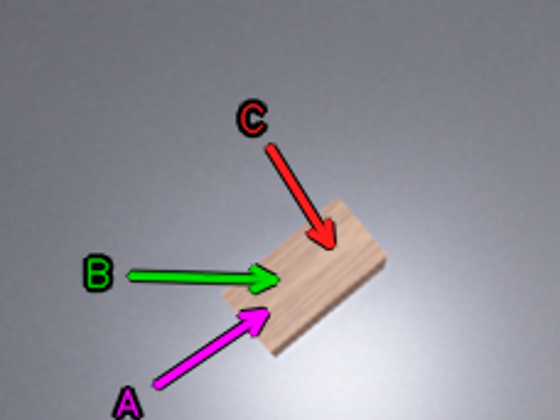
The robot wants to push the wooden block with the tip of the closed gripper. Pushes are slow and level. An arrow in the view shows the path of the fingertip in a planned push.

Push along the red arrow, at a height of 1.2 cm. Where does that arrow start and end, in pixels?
From (270, 148) to (330, 244)

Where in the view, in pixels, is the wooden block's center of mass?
(305, 280)

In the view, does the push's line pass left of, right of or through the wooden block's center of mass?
Right of it

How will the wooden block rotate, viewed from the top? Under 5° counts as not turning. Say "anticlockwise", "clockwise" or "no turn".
clockwise
